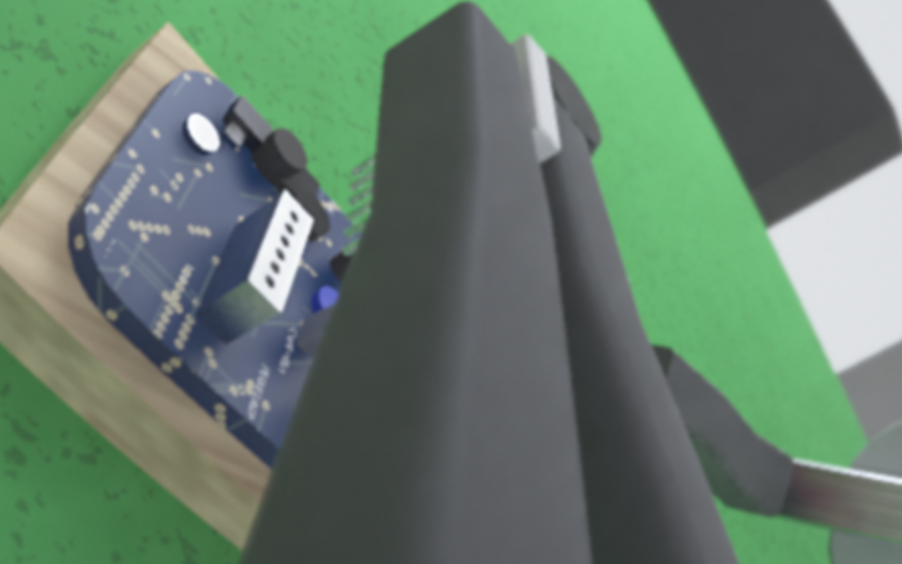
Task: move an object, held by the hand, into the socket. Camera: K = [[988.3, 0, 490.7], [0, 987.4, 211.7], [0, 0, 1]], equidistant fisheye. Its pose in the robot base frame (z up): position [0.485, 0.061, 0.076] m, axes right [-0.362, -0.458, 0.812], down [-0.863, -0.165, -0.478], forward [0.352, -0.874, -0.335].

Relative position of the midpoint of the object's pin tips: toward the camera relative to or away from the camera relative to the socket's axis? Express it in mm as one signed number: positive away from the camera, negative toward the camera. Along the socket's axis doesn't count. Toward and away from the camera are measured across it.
1.8
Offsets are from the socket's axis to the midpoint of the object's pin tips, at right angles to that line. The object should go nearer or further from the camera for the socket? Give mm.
Nearer, 1.8 mm.
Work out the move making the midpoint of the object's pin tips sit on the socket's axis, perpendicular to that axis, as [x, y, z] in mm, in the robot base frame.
[-0.4, 1.8, 0.0]
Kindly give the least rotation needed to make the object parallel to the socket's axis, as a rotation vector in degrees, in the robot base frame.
[2, 1, 0]
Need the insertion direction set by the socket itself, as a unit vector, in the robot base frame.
[0.00, 0.00, -1.00]
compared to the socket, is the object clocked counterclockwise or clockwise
counterclockwise
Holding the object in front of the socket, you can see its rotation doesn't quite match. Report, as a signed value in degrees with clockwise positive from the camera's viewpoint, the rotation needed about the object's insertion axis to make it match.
+10.6 degrees
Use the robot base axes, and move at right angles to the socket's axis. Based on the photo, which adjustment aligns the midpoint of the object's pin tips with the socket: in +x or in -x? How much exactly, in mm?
0.4 mm -x
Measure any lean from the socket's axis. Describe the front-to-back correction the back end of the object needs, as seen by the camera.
Leaning away from the camera
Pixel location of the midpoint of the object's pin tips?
(349, 210)
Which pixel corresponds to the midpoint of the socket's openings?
(283, 247)
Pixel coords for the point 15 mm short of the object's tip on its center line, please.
(458, 140)
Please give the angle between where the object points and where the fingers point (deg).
86.9
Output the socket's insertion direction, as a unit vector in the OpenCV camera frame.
[-0.81, 0.48, 0.34]
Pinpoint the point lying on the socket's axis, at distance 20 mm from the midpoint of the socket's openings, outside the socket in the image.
(426, 156)
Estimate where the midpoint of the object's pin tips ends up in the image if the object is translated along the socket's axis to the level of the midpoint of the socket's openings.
(292, 246)
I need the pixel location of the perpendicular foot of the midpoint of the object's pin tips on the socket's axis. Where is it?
(340, 210)
